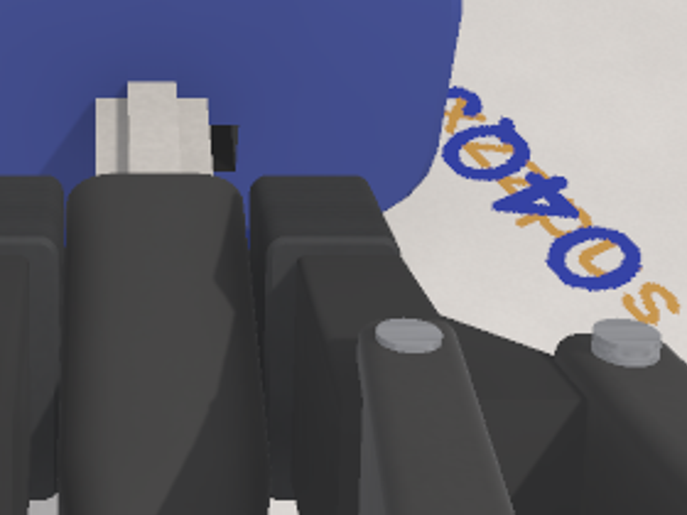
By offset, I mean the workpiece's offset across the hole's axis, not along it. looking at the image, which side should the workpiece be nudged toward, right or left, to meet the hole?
right
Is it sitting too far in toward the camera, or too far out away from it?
Too far in toward the camera
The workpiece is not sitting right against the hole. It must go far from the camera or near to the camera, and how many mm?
Far from the camera, by 4.6 mm.
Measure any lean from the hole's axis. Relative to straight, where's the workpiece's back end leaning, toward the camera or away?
It's leaning toward the camera.
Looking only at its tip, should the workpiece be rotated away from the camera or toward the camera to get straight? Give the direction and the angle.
Toward the camera, 3°
